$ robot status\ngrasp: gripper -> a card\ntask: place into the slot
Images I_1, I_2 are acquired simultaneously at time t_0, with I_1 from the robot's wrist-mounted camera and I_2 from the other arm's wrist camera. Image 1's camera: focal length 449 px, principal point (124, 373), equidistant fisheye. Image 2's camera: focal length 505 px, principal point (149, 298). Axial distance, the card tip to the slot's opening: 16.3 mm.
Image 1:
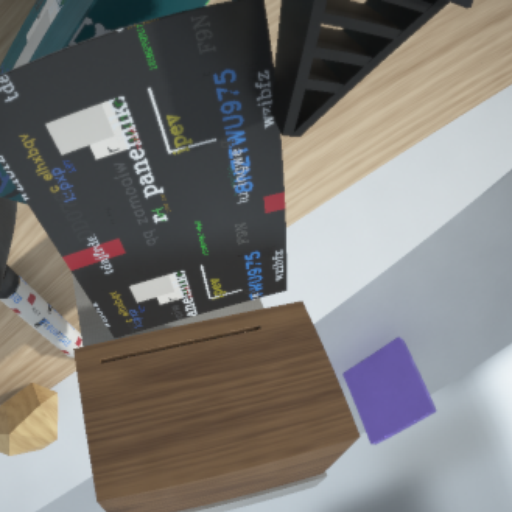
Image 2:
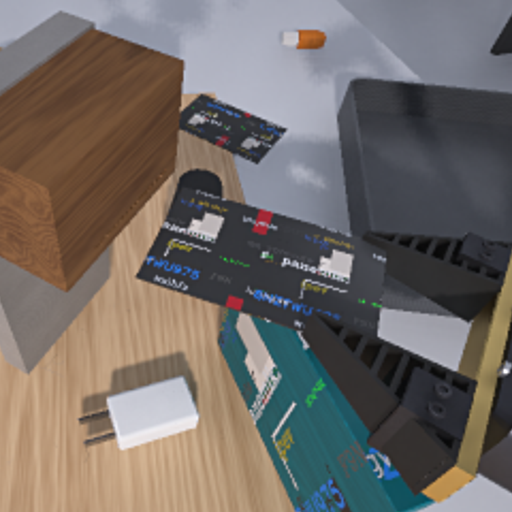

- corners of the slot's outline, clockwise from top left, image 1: (103, 359), (256, 326), (257, 329), (104, 362)
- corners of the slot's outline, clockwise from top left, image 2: (165, 168), (165, 171), (96, 247), (96, 245)
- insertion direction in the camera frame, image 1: [0.12, 0.47, 0.88]

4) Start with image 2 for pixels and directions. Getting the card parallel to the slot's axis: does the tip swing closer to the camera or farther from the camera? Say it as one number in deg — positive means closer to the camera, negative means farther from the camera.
-7.1
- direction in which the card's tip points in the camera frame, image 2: [-0.93, -0.31, 0.18]
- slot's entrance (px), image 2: (133, 205)
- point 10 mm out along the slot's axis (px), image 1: (181, 326)
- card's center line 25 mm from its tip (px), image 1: (184, 260)
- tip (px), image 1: (200, 313)
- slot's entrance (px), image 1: (182, 343)
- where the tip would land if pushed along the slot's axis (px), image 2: (125, 212)

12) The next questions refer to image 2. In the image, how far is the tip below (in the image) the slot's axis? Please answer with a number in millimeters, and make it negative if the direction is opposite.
3.7
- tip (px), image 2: (160, 228)

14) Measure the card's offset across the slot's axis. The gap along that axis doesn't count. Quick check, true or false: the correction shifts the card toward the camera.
False

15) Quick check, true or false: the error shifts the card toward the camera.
True

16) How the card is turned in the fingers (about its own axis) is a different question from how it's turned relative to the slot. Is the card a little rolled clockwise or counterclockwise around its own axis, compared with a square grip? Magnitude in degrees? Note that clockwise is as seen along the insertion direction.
7.7° counterclockwise
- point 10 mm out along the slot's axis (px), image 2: (154, 215)
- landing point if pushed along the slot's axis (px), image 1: (199, 342)
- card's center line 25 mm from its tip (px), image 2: (221, 247)

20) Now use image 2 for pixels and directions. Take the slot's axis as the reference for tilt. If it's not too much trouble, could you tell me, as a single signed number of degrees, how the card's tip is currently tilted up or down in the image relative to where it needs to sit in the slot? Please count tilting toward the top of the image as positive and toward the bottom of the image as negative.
-7.9°

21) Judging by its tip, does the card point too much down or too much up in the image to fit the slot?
down

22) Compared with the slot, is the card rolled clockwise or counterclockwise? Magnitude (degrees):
2.6° clockwise
